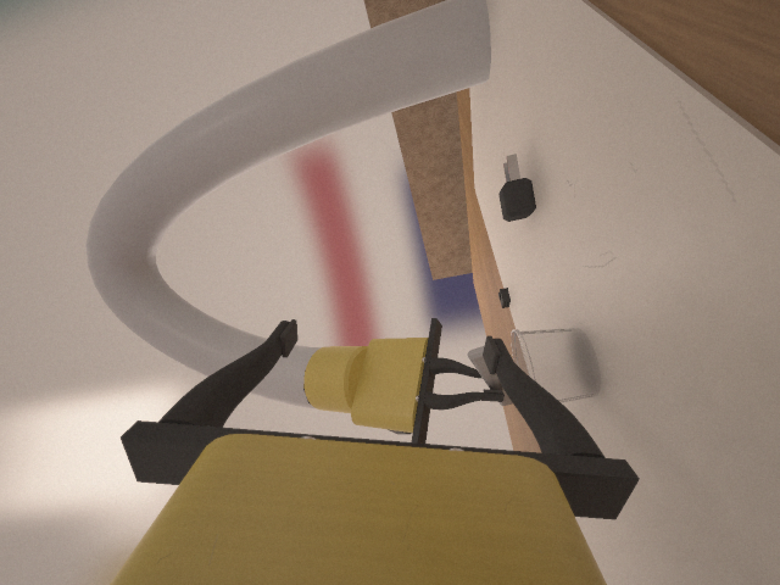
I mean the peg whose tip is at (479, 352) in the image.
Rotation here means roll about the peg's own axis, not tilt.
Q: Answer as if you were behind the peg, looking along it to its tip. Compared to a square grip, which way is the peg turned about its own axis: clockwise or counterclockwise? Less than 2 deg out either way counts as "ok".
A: Clockwise
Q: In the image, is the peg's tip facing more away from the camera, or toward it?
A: Toward
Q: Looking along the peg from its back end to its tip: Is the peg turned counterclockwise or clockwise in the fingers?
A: Clockwise
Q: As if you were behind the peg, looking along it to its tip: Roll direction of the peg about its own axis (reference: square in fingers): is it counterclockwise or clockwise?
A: Clockwise
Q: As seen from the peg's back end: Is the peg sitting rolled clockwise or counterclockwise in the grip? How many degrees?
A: Clockwise, 18 deg
